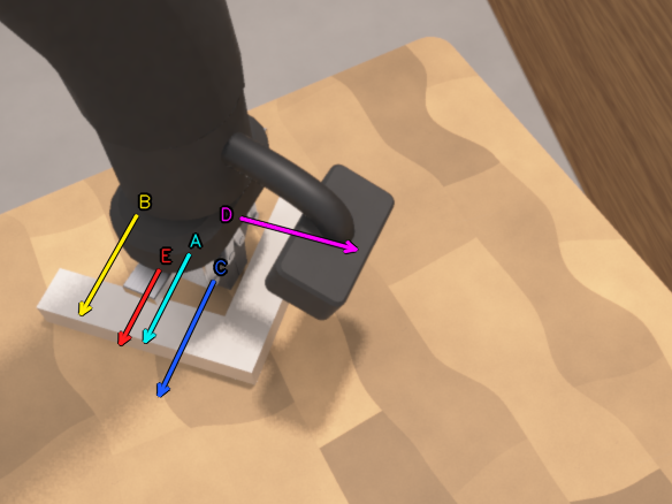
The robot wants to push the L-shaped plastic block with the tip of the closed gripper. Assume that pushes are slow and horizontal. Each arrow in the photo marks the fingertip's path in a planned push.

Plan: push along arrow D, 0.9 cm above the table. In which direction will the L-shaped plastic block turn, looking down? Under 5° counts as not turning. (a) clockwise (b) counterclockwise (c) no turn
a
